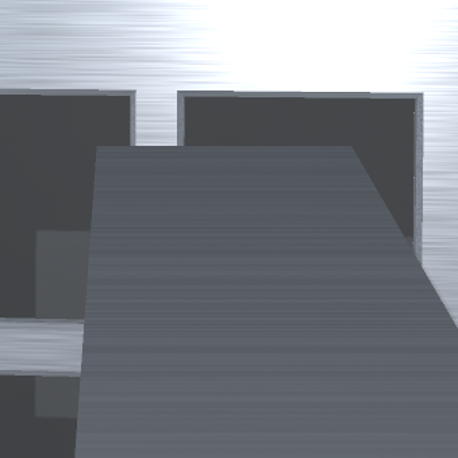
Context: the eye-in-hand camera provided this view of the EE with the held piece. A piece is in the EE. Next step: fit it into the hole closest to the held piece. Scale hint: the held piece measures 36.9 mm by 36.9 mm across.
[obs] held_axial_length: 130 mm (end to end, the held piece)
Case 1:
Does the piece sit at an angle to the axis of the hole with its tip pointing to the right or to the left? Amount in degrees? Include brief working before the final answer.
Tip at [222, 267]
50 mm back along its center line: [247, 395]
If it were straight, that would be at [210, 326]
The difference has a component of 36.7 px to the right
At about 8.54 px/mm, that's 36.7 / 8.54 = 4.3 mm
Its back end leans asin(4.3 / 50) = 5° that way, so its tip points to the left
So: Left, 5 degrees
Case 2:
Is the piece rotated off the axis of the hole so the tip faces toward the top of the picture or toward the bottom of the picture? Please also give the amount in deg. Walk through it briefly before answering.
Tip at [222, 267]
50 mm back along its center line: [247, 395]
If it were straight, that would be at [210, 326]
The difference has a component of 70.7 px toward the bottom of the picture
At about 8.5 px/mm, that's 70.7 / 8.5 = 8.3 mm
Its back end leans asin(8.3 / 50) = 10° that way, so its tip points toward the top of the picture
So: Up, 10 degrees
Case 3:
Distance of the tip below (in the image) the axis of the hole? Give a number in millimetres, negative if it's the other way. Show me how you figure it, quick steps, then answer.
Tip at [222, 267], hole at [298, 213]
Gap along the axis ≈ 22.6 mm
Pushed straight in, it lands at [226, 248]
Its miss has a component of 35.6 px toward the bottom of the picture
Scale that way ≈ 6.24 px/mm
Offset = 35.6 / 6.24 = 5.7 mm
So: 5.7
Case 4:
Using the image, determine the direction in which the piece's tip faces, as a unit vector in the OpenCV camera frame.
[0.00, -0.18, 0.98]
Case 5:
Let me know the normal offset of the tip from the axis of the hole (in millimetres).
12.8 mm
